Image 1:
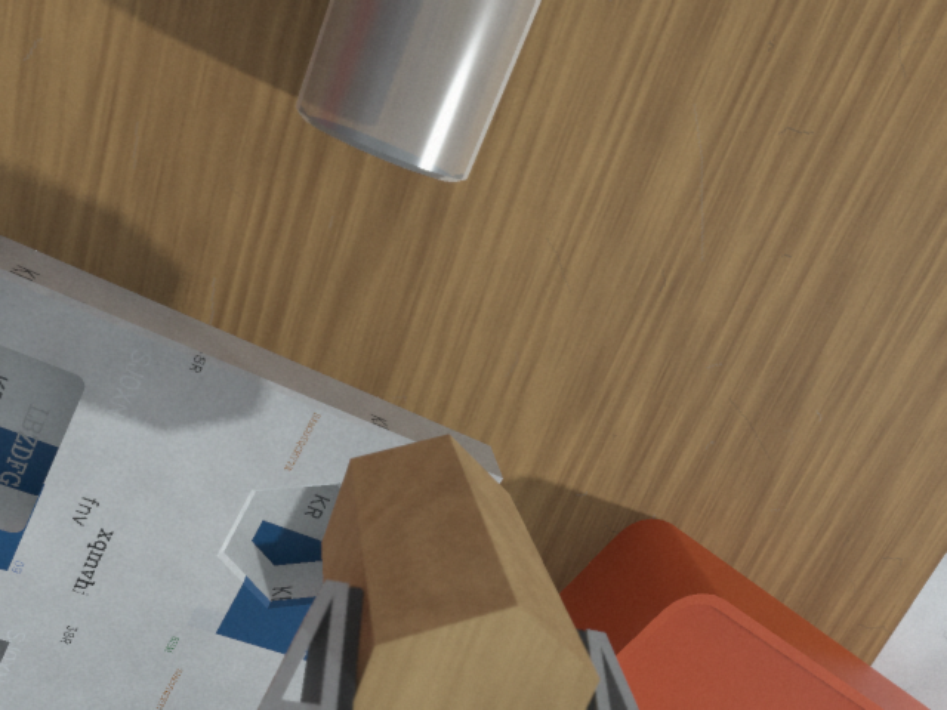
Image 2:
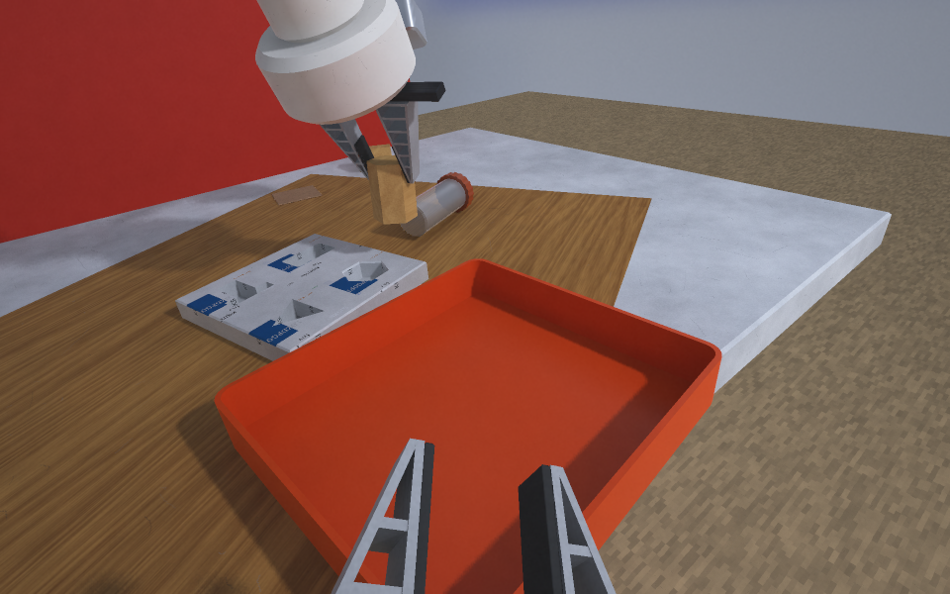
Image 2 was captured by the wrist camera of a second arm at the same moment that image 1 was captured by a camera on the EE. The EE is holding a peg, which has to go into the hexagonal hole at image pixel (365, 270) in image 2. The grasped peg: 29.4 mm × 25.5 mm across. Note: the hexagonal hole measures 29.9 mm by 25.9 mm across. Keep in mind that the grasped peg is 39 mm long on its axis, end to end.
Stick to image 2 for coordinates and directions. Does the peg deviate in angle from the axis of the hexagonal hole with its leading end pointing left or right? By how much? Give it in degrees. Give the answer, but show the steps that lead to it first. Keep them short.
Leading end at (395, 217)
30 mm back along its center line: (391, 173)
If it were straight, that would be at (388, 173)
The difference has a component of 2.4 px right
At about 1.56 px/mm, that's 2.4 / 1.56 = 1.5 mm
Its back end leans asin(1.5 / 30) = 3° that way, so its leading end points left
Final answer: 3° left
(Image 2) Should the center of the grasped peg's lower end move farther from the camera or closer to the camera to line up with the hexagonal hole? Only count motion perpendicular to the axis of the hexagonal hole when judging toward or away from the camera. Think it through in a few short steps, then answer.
Image 2: leading end at (395, 217), hexagonal hole at (365, 270)
Image 1: leading end at (416, 518), hexagonal hole at (302, 547)
Let g be the gap along the axis, d the offset away from image 2's camera, and s the offset to the right in image 2
s ≈ 26.3 mm
In image 2 it looks 31.8 mm out along the axis: 0.9 g + 0.44 d - 0.02 s = 31.8
In image 1 it looks -4.5 mm out along the axis: 0.6 g - 0.73 d - 0.34 s = -4.5
Solving: g = 27.7 mm, d = 16.7 mm
Final answer: closer
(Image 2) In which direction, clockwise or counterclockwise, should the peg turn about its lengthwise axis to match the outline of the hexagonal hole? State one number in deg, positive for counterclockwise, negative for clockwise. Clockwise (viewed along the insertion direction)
-9
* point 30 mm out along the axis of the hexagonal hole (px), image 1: (295, 664)
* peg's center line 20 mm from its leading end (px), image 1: (439, 603)
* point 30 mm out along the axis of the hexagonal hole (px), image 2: (356, 229)
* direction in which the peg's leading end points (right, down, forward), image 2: [0.02, 0.88, 0.47]
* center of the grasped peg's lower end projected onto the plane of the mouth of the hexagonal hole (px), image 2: (401, 253)
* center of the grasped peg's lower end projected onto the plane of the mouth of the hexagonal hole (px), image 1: (401, 431)
